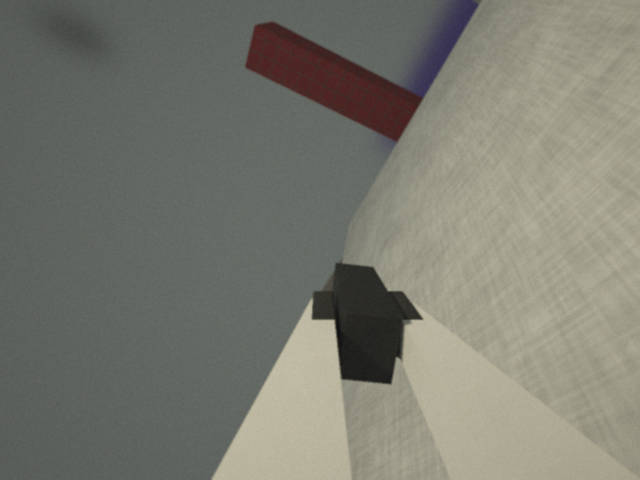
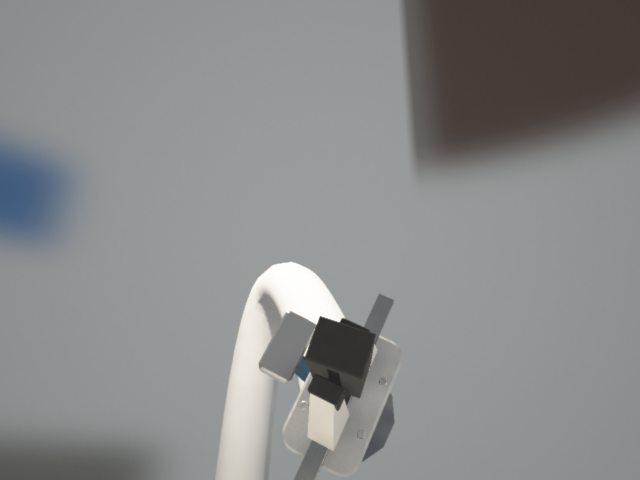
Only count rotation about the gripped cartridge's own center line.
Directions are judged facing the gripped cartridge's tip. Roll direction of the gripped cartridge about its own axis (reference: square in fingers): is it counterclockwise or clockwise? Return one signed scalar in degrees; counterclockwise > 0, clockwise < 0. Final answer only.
6.5
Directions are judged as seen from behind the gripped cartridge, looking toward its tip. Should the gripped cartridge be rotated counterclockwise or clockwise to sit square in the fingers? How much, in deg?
counterclockwise, 6.5 degrees
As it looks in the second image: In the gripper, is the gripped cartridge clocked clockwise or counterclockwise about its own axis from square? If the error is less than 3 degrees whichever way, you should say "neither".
counterclockwise
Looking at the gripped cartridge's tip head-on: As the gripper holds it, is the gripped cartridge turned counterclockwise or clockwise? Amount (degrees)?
counterclockwise, 6.5 degrees
